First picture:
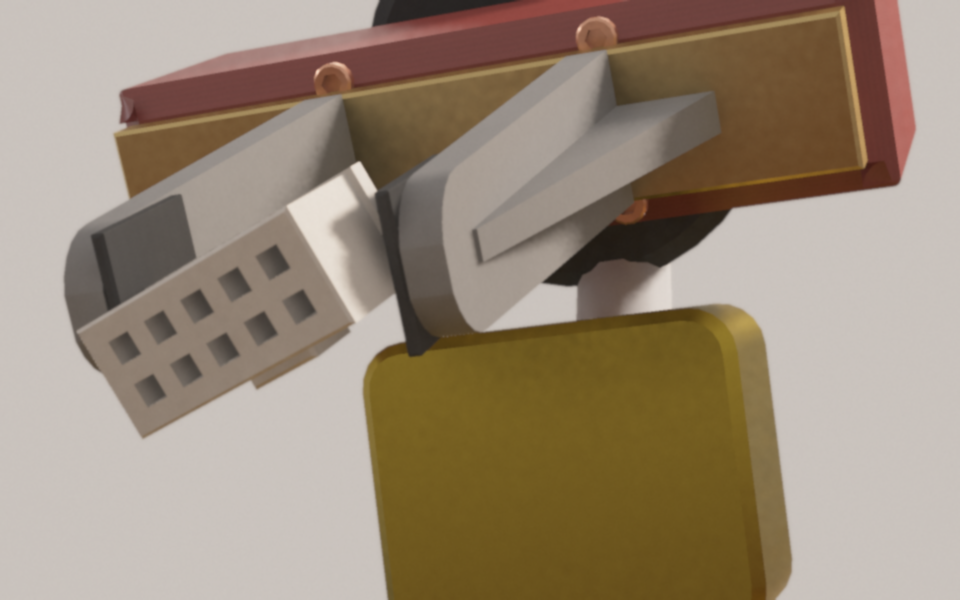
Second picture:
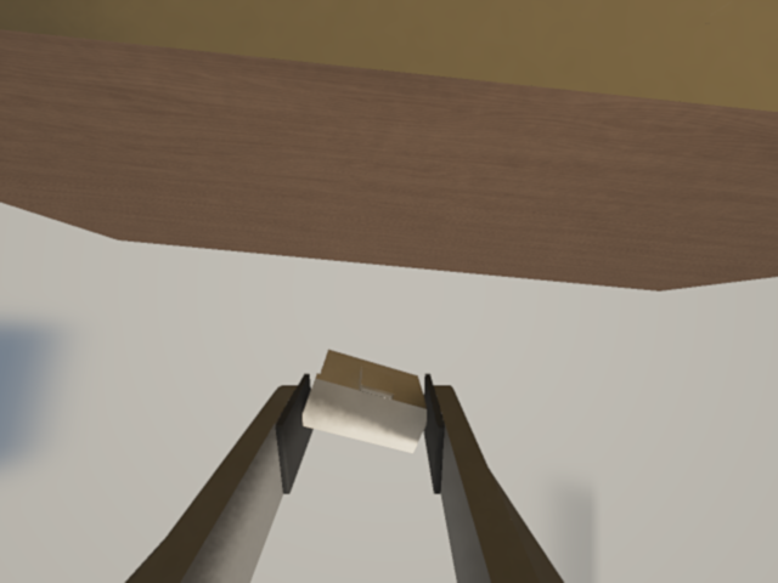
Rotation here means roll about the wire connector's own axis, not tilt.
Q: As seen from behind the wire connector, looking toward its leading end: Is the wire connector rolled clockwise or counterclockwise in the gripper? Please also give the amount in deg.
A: 20.3° clockwise
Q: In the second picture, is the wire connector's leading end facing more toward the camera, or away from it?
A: away
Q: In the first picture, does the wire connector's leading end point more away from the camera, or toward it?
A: toward
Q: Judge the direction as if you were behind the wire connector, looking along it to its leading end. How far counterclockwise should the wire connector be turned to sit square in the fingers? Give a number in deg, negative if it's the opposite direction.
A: +20.3
